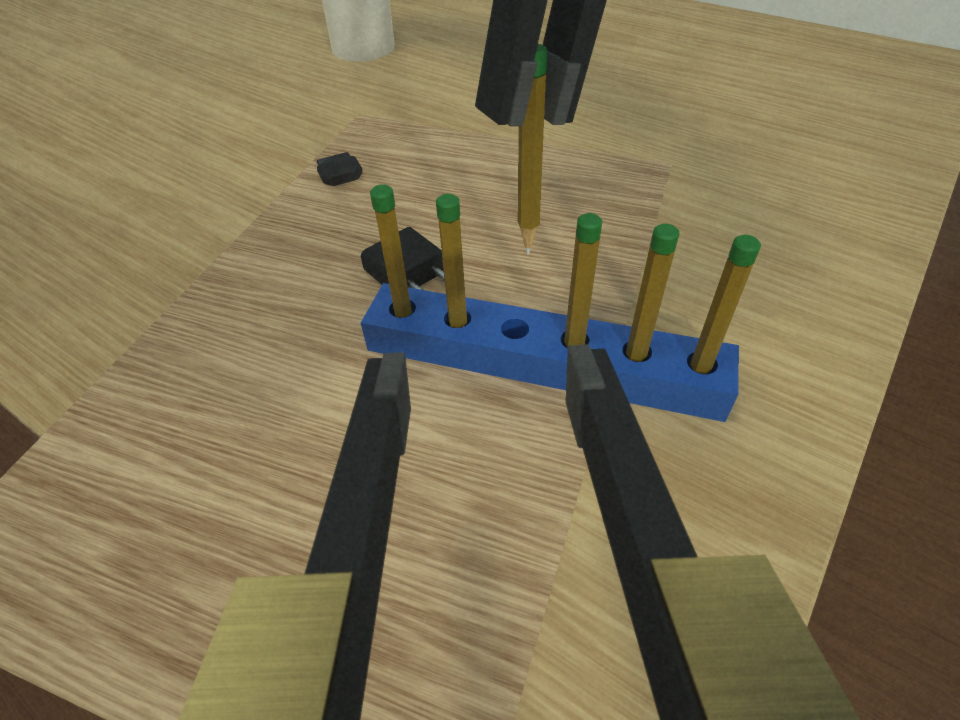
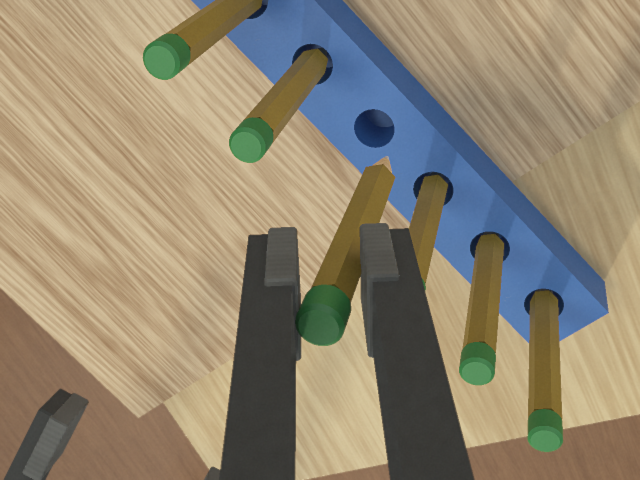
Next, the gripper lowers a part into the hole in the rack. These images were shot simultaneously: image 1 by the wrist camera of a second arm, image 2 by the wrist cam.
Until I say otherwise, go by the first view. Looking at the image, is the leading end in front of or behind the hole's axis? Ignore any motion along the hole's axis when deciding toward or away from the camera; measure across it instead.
Behind
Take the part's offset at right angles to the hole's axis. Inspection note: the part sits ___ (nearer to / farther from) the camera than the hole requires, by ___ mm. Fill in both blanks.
Farther from, 12 mm
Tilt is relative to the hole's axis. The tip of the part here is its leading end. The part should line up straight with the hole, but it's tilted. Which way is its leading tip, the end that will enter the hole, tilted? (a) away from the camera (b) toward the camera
b
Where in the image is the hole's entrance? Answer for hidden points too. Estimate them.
(515, 328)
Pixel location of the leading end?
(527, 254)
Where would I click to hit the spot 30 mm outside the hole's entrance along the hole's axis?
(515, 286)
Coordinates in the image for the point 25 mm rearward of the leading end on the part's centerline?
(528, 210)
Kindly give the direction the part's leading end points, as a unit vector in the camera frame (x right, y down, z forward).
[0.04, 0.68, 0.73]
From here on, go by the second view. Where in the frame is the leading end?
(386, 157)
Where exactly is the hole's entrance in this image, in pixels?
(374, 128)
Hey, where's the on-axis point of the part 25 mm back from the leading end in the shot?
(374, 189)
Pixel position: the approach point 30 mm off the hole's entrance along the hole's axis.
(358, 161)
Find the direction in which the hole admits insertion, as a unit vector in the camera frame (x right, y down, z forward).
[0.23, -0.49, 0.84]
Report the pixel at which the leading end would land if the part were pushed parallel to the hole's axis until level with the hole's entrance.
(405, 111)
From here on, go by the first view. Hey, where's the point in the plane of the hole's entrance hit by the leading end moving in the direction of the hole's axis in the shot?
(525, 312)
